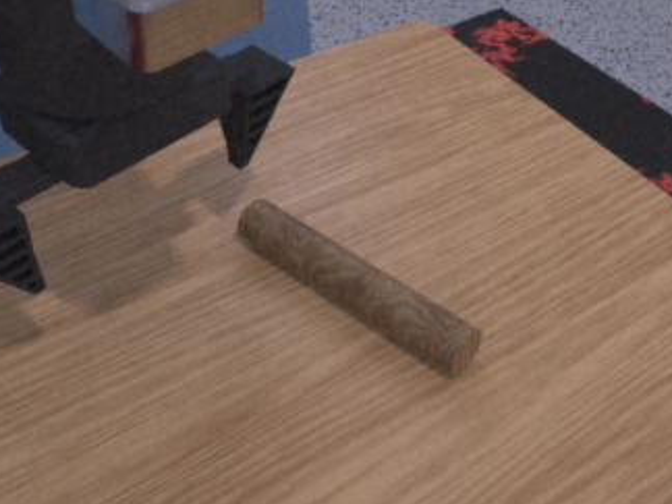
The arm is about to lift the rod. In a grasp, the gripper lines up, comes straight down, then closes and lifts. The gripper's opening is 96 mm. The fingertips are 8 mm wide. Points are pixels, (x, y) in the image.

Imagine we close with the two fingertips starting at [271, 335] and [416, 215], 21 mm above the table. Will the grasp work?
No.
